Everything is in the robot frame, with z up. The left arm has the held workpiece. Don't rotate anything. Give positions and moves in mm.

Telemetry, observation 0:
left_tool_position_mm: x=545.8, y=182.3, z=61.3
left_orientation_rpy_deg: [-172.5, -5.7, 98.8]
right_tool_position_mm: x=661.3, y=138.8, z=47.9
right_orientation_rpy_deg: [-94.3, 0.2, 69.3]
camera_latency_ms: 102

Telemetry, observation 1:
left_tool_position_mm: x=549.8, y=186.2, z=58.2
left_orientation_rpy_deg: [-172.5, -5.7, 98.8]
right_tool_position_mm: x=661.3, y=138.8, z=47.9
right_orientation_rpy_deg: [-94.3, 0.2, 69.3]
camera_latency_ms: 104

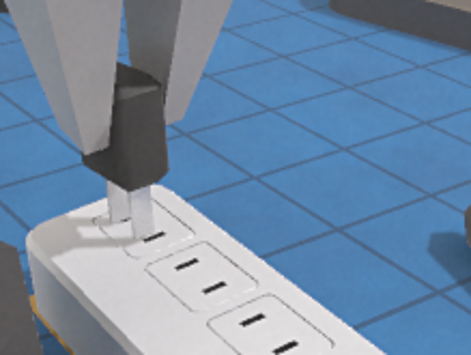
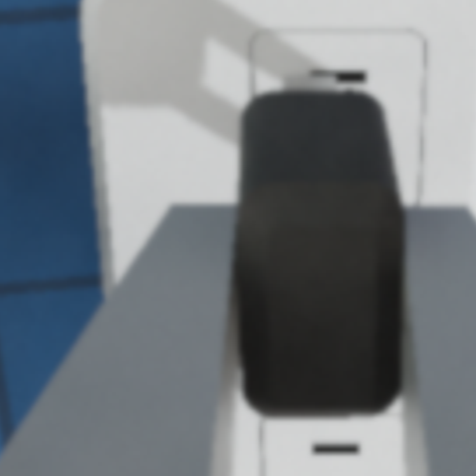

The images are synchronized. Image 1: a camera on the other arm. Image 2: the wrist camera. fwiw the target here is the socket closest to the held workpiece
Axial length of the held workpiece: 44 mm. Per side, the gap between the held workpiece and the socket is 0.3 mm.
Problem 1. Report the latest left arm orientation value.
[-172.5, -5.7, 98.8]
